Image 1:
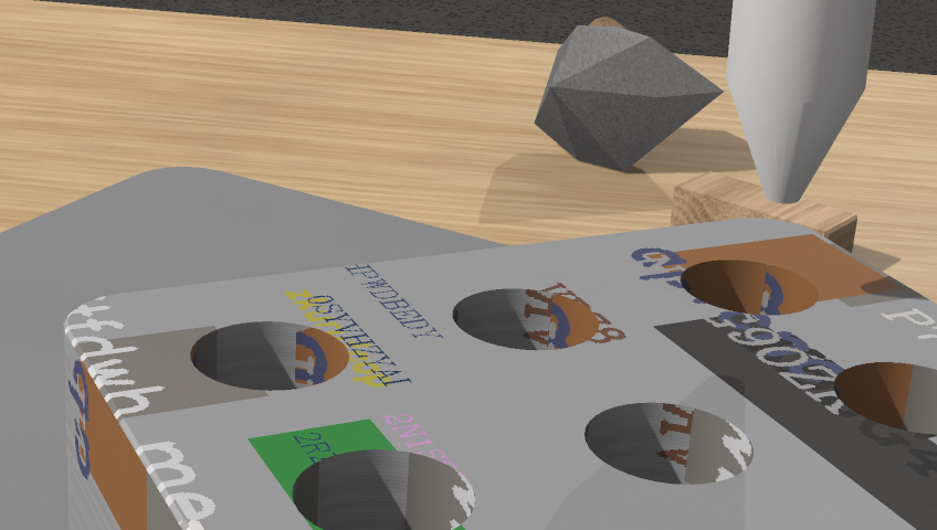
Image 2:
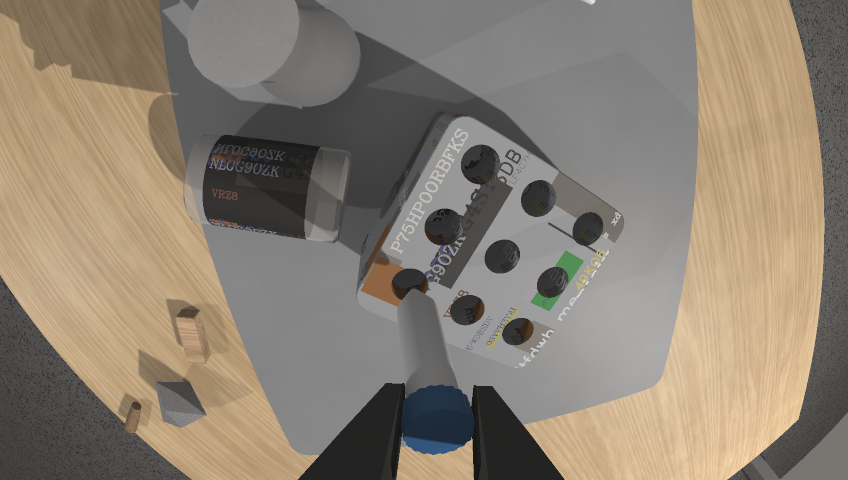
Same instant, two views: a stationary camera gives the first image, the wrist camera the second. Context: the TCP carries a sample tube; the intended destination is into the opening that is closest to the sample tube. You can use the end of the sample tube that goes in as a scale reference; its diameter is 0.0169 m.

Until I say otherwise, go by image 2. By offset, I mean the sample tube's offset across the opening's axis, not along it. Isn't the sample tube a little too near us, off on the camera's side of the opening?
Yes
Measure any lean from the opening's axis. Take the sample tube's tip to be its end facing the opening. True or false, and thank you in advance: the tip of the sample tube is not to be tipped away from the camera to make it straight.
False
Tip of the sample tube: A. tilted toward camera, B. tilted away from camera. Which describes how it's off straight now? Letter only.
A
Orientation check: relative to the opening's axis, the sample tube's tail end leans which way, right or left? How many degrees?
1° right
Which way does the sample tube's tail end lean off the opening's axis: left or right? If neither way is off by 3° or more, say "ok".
ok
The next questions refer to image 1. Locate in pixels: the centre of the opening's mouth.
(749, 286)
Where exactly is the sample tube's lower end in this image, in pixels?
(782, 197)
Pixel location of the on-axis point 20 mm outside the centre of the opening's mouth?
(769, 141)
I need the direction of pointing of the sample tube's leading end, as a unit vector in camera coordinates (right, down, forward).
[-0.03, 0.92, 0.38]
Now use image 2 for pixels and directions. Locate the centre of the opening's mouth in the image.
(409, 285)
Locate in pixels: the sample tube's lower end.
(413, 292)
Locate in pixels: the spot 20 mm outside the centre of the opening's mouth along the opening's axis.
(412, 306)
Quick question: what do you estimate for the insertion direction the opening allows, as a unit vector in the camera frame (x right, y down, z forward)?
[-0.10, -0.36, 0.93]
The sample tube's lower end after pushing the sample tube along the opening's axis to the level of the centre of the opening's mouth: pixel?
(411, 279)
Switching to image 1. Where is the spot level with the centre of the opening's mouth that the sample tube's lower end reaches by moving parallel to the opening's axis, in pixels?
(768, 295)
